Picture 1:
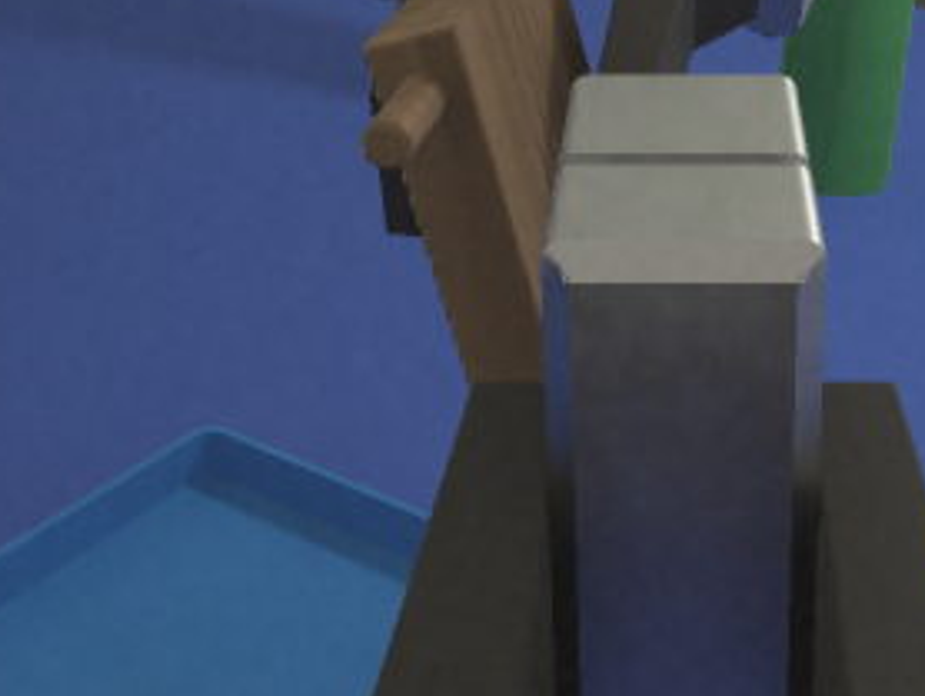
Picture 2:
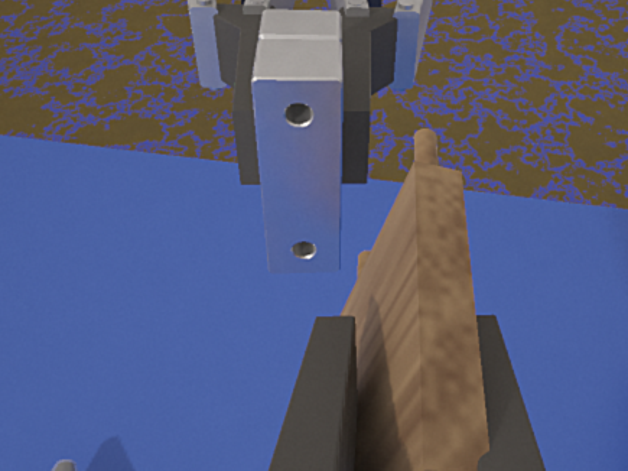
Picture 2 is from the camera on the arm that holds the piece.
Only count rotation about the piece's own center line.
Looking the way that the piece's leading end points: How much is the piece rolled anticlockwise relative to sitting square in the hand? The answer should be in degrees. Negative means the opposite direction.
-19
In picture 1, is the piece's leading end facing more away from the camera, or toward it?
toward
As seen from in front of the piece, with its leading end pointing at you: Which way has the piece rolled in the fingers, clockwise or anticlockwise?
anticlockwise
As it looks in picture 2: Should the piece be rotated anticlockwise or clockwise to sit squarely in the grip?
anticlockwise
